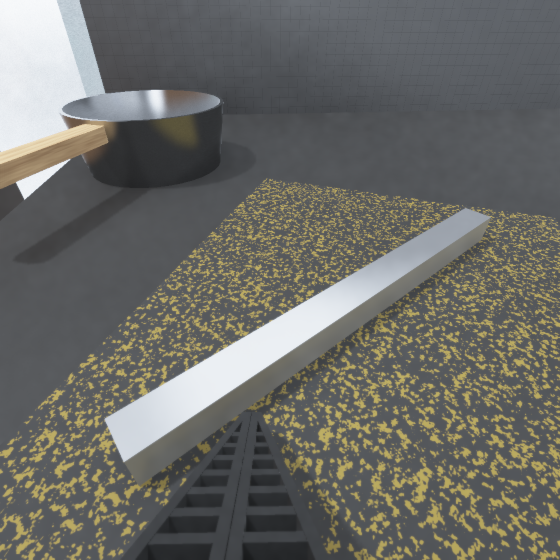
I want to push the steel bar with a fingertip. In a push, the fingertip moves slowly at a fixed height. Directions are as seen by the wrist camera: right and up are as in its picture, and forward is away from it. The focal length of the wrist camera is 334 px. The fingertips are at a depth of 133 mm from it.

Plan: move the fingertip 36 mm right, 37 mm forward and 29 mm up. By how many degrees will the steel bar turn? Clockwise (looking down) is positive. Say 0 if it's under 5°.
0

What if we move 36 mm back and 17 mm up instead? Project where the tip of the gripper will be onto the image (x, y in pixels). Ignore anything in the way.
[241, 420]

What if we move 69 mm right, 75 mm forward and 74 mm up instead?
[373, 254]

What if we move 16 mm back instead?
[248, 446]

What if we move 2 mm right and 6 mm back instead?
[255, 433]

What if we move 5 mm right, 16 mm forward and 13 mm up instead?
[264, 382]

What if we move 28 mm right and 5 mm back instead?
[324, 432]
